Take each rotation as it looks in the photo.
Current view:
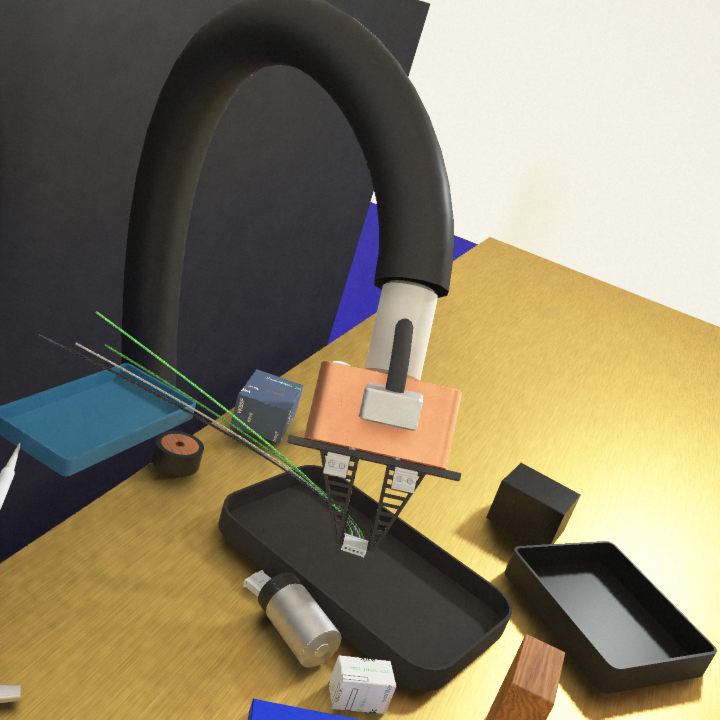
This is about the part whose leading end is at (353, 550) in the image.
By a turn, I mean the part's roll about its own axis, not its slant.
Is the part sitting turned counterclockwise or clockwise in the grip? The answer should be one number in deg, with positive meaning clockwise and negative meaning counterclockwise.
6.0
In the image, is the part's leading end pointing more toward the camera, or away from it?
toward
